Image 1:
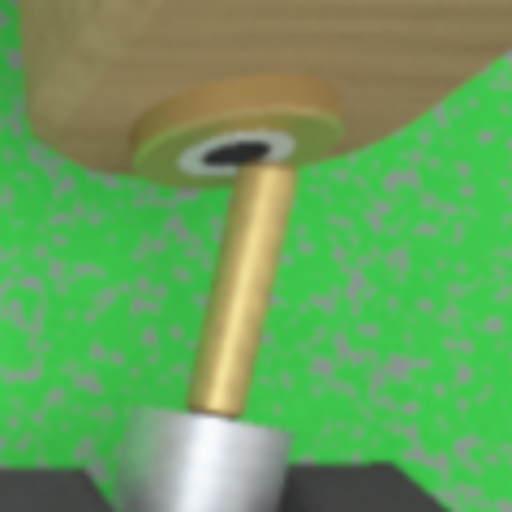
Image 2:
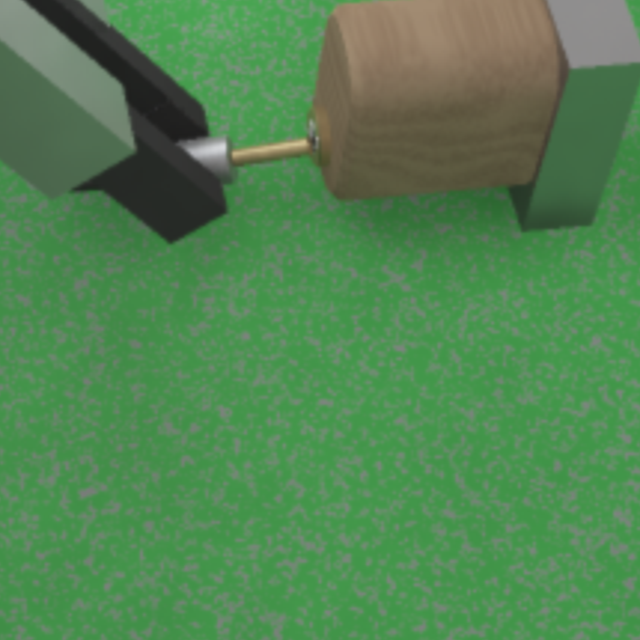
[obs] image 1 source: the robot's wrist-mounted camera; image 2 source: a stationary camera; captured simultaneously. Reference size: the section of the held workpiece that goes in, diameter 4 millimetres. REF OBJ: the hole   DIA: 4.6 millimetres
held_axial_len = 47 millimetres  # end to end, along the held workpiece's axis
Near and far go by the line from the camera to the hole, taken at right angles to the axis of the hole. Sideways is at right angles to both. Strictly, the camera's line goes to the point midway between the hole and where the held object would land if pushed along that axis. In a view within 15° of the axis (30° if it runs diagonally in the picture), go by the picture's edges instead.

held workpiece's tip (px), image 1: (269,163)
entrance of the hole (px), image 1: (236,153)
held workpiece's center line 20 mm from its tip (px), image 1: (205,445)
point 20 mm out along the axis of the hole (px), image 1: (264,433)
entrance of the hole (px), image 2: (312,136)
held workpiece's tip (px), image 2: (311,145)
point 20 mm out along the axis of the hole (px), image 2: (222,145)
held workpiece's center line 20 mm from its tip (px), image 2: (222,160)
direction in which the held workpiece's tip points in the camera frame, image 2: [0.95, -0.15, -0.26]
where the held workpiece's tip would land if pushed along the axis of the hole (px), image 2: (314,145)
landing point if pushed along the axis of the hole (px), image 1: (268,154)
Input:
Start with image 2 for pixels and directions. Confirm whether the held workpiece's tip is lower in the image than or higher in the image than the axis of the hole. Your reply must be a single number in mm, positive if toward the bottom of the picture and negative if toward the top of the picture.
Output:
1.9
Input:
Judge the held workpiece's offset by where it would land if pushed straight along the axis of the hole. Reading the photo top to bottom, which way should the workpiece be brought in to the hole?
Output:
Toward the top
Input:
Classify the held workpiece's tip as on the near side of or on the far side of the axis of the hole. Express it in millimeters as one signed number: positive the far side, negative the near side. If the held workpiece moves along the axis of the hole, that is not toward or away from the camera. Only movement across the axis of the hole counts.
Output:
-1.4
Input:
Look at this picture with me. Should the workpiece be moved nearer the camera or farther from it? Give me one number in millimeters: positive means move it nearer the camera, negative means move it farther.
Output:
-1.4 mm
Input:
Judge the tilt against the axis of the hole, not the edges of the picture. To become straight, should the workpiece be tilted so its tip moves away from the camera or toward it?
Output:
It should be tilted so its tip moves away from the camera.
